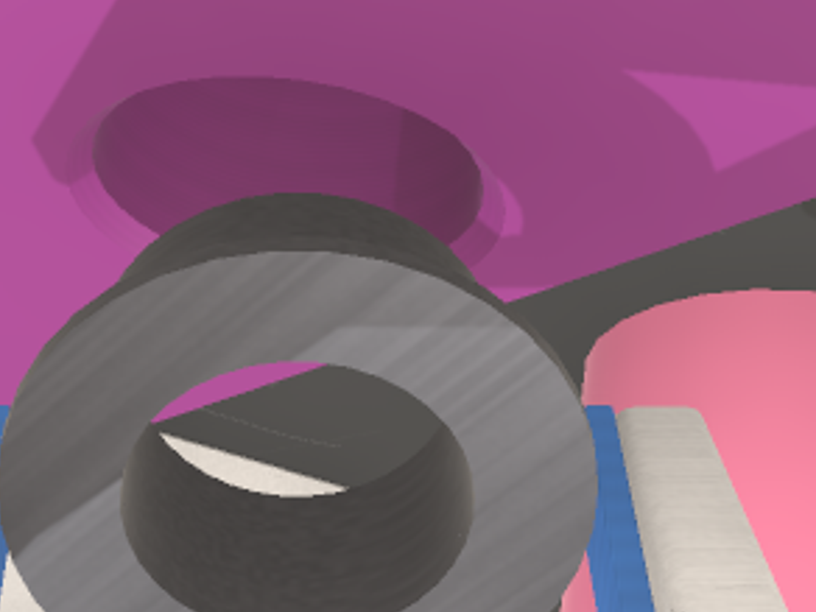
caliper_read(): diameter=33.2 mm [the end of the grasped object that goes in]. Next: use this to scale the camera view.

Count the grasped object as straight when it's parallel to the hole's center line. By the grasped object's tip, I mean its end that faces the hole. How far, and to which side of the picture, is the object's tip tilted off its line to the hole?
3.7° to the left

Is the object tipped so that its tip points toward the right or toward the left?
Its tip points toward the left.

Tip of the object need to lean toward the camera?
Yes

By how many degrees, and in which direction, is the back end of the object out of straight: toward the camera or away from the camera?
30.0°, toward the camera

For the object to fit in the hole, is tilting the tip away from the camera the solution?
No

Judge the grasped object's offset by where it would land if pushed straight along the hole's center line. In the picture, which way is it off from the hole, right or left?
right

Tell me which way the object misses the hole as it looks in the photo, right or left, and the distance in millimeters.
Right, 2.8 millimeters

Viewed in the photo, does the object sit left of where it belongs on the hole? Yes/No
No

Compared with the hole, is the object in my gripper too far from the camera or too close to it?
It's too close to the camera.

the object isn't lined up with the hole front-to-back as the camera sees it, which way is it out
forward, toward the camera
